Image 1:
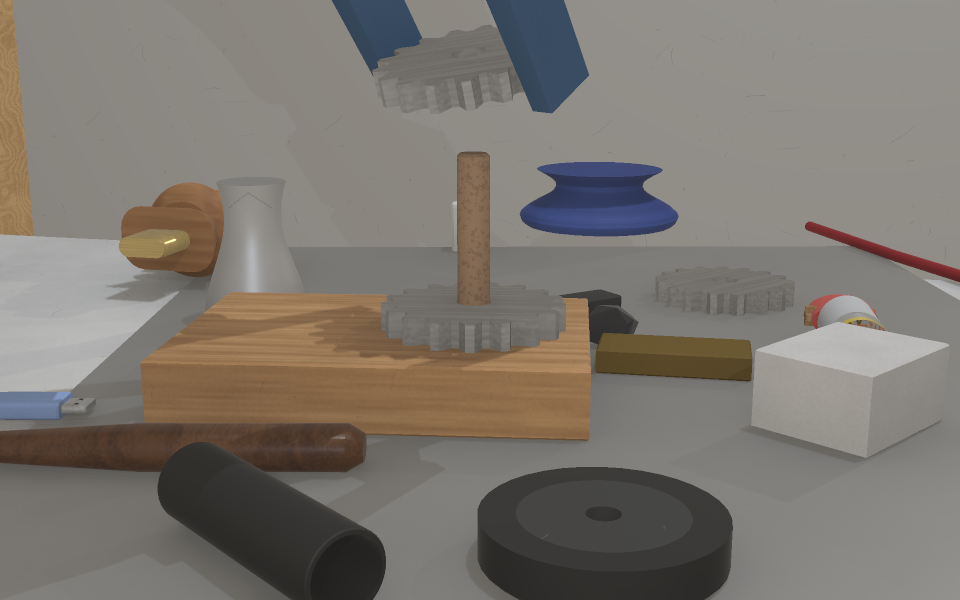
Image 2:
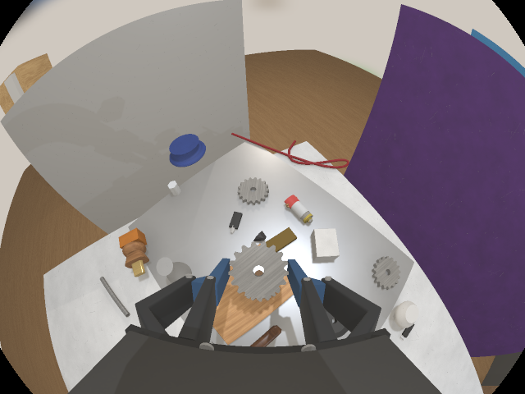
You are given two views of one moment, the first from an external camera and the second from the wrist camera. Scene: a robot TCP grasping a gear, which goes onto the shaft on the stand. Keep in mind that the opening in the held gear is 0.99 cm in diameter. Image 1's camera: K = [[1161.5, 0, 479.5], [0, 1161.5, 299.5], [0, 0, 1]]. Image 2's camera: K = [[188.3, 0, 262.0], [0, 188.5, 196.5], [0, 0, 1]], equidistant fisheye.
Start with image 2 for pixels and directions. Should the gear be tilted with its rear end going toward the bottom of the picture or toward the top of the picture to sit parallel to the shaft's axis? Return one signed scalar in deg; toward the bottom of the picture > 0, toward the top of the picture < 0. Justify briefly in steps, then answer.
Lower end at (258, 270)
10 mm back along its center line: (258, 271)
If it were straight, that would be at (258, 268)
The difference has a component of 3.3 px toward the bottom of the picture
At about 1.12 px/mm, that's 3.3 / 1.12 = 2.9 mm
Its rear end leans asin(2.9 / 10) = 17° that way, so its lower end points toward the top of the picture
Answer: -17
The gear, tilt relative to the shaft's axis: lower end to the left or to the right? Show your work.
Lower end at (258, 270)
10 mm back along its center line: (258, 271)
If it were straight, that would be at (258, 268)
The difference has a component of 0.5 px to the right
At about 1.17 px/mm, that's 0.5 / 1.17 = 0.4 mm
Its rear end leans asin(0.4 / 10) = 2° that way, so its lower end points to the left
Answer: left
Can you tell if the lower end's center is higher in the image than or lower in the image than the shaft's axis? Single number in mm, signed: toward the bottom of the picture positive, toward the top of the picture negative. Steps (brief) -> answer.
Lower end at (258, 270), shaft at (259, 274)
Gap along the axis ≈ 20.2 mm
Pushed straight on, it lands at (259, 274)
Its miss has a component of 0.0 px toward the bottom of the picture
Scale that way ≈ 0.95 px/mm
Offset = 0.0 / 0.95 = 0.0 mm
Answer: 0.0
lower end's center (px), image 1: (473, 79)
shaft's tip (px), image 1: (473, 152)
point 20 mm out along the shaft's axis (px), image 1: (473, 79)
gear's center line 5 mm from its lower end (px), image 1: (469, 61)
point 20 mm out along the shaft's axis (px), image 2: (258, 270)
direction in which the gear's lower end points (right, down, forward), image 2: [-0.04, 0.29, 0.96]
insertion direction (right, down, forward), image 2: [0.01, 0.56, 0.83]
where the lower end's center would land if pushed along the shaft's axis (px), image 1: (473, 152)
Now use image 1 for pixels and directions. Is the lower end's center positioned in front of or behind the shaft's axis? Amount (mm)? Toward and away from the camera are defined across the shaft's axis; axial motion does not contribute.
0.0 mm
